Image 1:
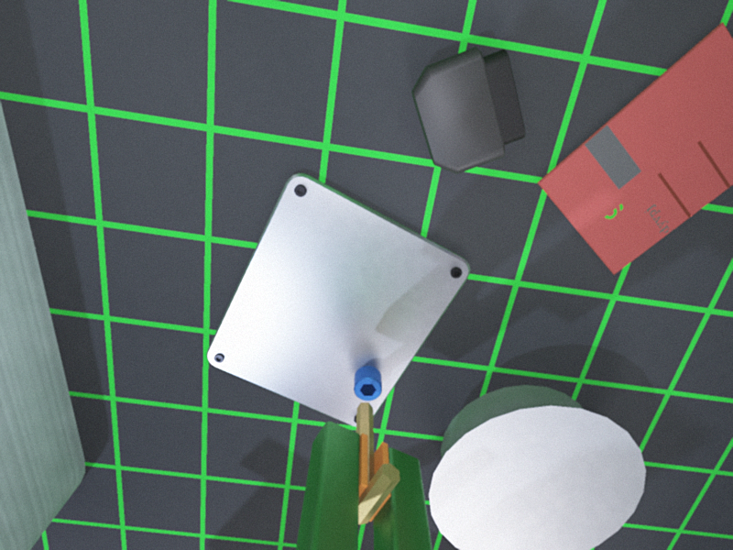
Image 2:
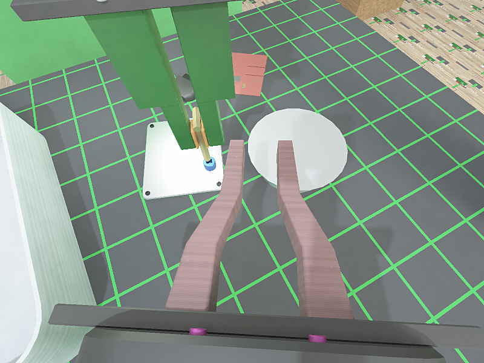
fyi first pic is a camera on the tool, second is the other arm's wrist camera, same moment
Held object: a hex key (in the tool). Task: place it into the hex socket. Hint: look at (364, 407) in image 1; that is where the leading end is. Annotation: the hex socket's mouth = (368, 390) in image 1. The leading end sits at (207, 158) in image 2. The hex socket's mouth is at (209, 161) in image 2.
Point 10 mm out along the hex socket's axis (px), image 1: (368, 406)
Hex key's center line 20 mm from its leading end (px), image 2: (203, 145)
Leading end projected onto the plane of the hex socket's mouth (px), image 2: (209, 163)
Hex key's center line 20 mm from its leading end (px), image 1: (364, 447)
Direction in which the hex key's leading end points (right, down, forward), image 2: [0.02, 0.45, 0.89]
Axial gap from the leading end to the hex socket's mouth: 8 mm
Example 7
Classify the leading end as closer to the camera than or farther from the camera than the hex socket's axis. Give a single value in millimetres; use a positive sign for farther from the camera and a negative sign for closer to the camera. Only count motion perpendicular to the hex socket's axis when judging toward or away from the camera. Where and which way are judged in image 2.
-2
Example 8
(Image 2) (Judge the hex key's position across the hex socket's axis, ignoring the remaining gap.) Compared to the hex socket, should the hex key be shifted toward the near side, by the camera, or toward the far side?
Toward the far side, 2 mm.
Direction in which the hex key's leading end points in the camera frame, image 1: [0.00, -0.37, 0.93]
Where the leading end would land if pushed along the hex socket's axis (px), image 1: (365, 394)
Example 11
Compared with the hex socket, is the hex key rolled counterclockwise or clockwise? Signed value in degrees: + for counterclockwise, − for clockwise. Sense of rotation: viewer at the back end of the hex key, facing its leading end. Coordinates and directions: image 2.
0.0
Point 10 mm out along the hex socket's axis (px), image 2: (207, 155)
